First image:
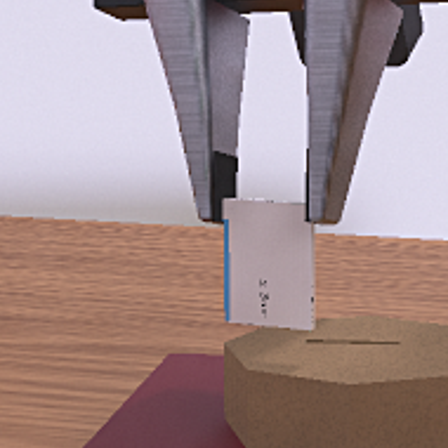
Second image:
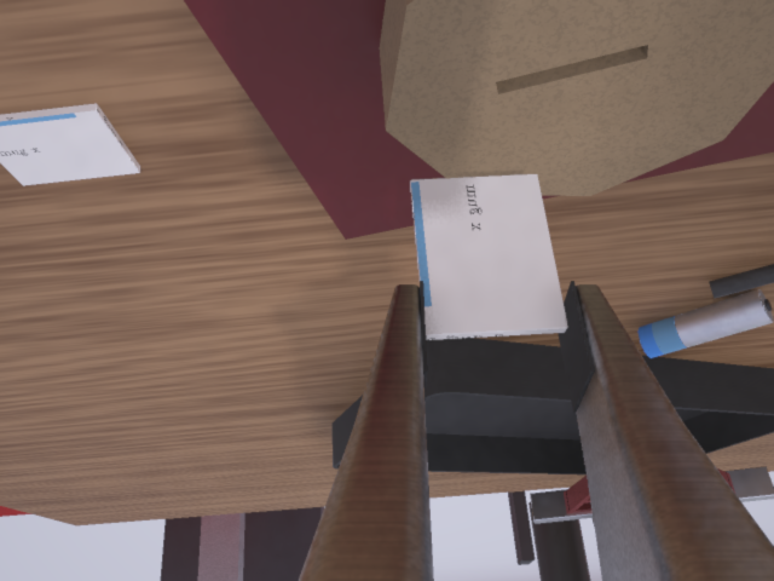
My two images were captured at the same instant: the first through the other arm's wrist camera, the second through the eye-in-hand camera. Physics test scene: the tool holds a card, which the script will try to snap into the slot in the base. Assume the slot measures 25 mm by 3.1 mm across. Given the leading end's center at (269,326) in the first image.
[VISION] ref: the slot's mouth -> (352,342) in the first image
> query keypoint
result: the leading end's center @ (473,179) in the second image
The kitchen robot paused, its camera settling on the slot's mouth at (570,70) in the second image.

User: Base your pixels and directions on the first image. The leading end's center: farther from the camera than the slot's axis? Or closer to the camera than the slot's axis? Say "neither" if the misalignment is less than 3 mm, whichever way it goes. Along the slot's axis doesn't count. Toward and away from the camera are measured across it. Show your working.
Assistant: The first image: leading end at (269,326), slot at (352,342)
The second image: leading end at (473,179), slot at (570,70)
Let g be the gap along the axis, d the offset away from the first image's camera, and s the offset to the right in the first image
s ≈ -21.5 mm
In the first image it looks 4.0 mm out along the axis: 0.97 g + 0.24 d + 0.01 s = 4.0
In the second image it looks 13.5 mm out along the axis: 0.75 g - 0.67 d + 0.01 s = 13.5
Solving: g = 7.4 mm, d = -12.2 mm
So: Closer

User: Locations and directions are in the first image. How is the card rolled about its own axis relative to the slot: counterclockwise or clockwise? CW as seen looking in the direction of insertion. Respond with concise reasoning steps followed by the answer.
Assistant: Across its leading end, its midline runs from (226,321) to (313,330)
Matched to the slot, that would run from (222,324) to (316,327)
So it's rolled about 16° clockwise
So: Clockwise

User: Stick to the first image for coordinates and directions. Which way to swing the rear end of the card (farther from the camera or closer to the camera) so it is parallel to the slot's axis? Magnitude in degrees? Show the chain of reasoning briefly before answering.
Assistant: If it were straight, the card would be seen about 77° from end-on
It's seen about 77° from end-on
Its rear end leans 77 - 77 = 0°
So: 0°
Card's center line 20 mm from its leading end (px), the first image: (268,248)
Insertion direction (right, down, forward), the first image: [-0.02, 0.98, 0.21]
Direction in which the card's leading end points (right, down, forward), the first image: [-0.02, 0.98, 0.21]
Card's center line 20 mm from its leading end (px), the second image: (487,271)
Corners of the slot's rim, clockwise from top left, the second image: (495,82), (648,44), (647,58), (498,94)
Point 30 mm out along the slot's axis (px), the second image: (607,219)
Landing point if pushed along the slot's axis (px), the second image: (468,148)
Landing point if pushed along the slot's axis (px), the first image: (269,354)
